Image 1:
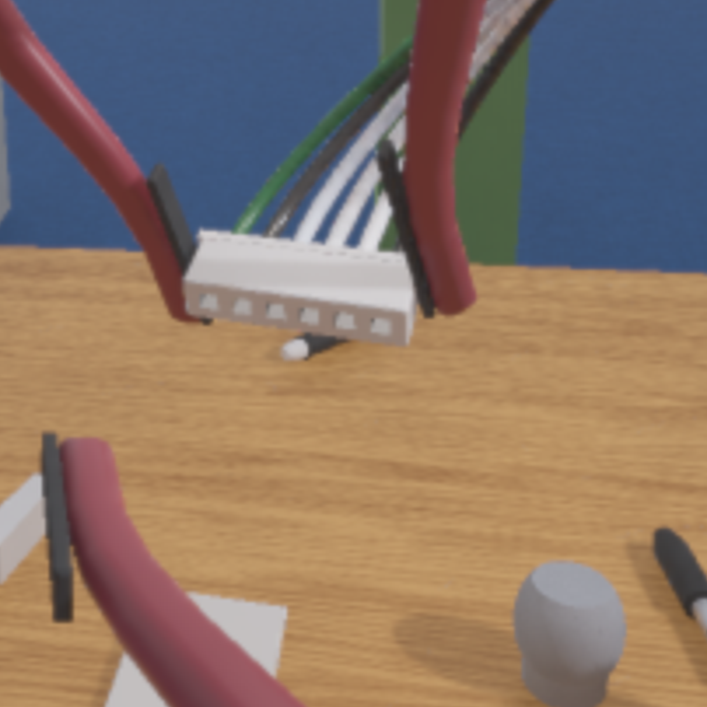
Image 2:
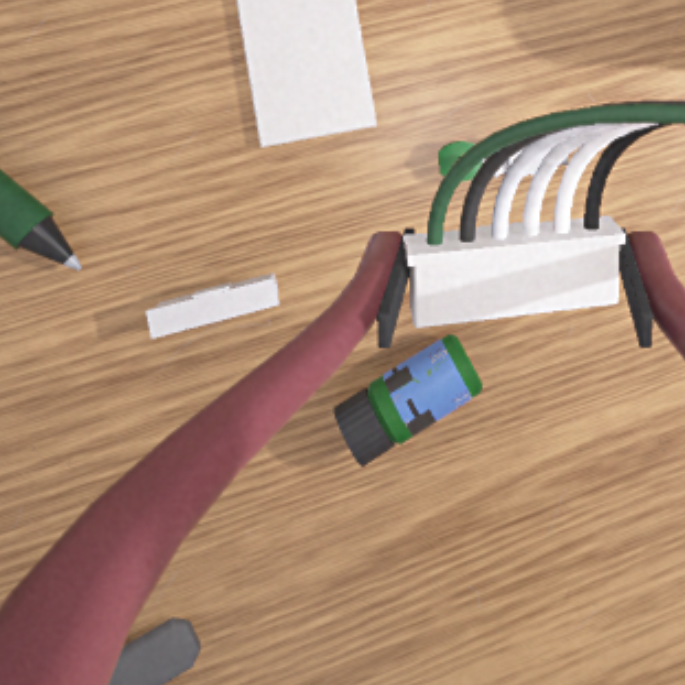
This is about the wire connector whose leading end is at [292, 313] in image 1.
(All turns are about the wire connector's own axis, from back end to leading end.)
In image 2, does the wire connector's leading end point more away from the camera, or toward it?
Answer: Away
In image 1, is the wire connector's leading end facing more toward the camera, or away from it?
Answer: Toward
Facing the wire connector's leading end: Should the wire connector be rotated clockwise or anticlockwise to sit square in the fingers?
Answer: Anticlockwise
